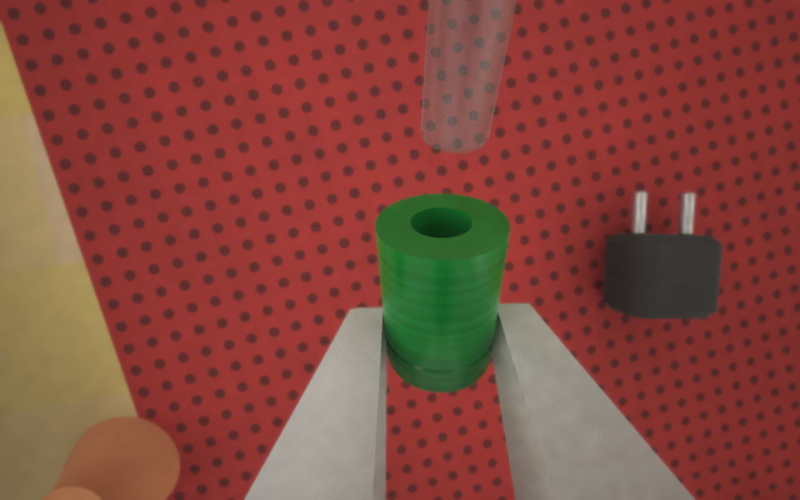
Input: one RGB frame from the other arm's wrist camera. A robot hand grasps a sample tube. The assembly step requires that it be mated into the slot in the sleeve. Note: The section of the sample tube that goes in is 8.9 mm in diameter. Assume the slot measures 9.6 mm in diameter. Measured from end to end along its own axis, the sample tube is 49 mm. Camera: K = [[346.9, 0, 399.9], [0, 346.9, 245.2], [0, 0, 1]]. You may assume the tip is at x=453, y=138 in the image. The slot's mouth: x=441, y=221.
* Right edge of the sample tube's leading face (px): x=484, y=140
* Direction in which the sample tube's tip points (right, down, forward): [-0.02, 0.73, 0.68]
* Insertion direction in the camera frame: [0.04, 0.84, 0.55]
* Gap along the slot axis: 12.9 mm
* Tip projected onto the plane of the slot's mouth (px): x=450, y=222
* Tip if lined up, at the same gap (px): x=443, y=138
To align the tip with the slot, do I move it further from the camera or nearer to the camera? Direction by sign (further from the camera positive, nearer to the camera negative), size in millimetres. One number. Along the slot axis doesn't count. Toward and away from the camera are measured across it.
0.3
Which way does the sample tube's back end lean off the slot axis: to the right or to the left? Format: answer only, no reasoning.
Right
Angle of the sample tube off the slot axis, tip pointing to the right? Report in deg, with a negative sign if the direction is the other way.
-5
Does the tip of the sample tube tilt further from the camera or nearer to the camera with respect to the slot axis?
Further
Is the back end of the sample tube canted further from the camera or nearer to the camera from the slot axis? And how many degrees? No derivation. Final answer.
9° nearer
